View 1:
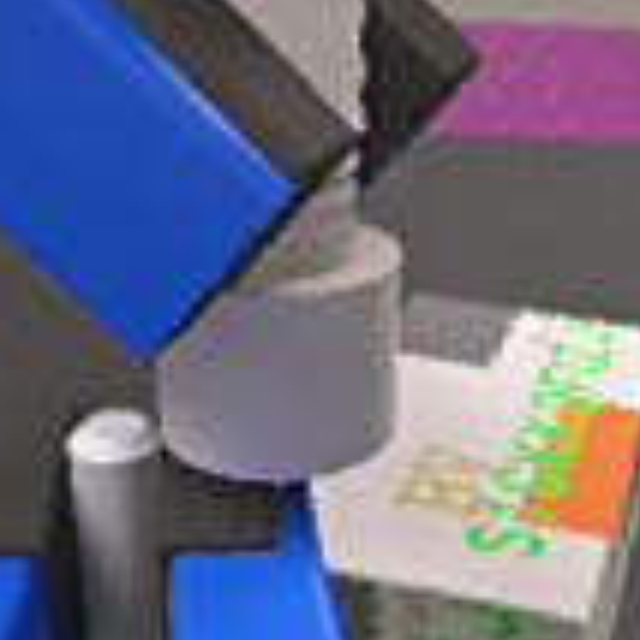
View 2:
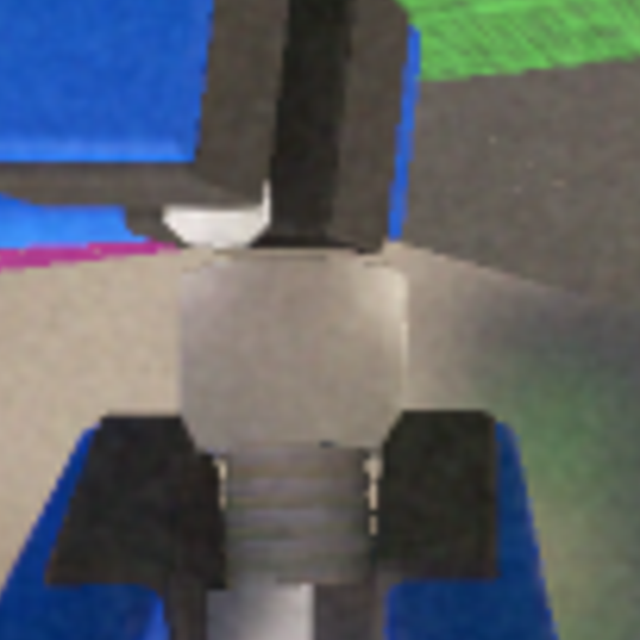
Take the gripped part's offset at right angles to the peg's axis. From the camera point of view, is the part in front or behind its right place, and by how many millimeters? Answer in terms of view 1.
In front, 3.0 mm
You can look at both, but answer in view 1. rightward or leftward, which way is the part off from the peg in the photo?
rightward
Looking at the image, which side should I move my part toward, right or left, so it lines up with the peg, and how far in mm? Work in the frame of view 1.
Left, 12.6 mm
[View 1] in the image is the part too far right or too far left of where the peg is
too far right
